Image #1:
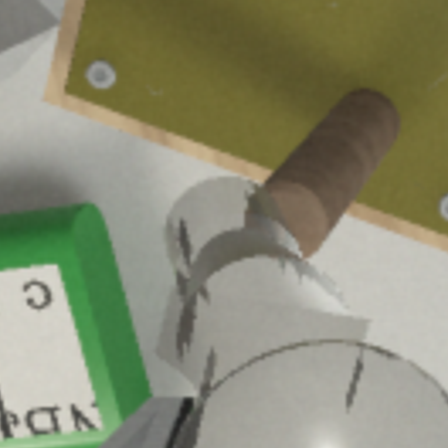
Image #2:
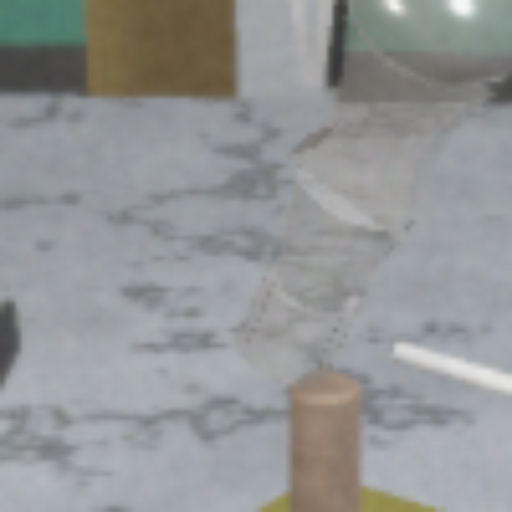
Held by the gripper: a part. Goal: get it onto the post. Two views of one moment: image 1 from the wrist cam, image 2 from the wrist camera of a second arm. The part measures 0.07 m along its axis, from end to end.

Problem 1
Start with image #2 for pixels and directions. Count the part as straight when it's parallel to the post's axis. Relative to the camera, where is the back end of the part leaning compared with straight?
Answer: Toward the camera
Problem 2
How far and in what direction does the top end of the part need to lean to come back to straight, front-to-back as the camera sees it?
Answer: 12° away from the camera
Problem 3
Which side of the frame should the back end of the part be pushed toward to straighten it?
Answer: Left
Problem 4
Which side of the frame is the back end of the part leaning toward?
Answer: Right
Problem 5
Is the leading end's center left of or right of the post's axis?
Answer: Left
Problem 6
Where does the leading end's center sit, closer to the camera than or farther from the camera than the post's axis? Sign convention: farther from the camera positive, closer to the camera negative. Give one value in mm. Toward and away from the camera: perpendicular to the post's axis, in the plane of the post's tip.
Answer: 2
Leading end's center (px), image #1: x=224, y=232
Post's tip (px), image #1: x=283, y=224
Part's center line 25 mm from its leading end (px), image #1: x=256, y=315
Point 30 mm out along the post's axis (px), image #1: x=213, y=311
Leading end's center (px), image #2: x=282, y=356
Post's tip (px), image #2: x=324, y=383
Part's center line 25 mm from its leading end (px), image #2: x=343, y=222
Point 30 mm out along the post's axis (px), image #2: x=322, y=193
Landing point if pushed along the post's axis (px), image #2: x=282, y=379
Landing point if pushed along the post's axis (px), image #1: x=233, y=222
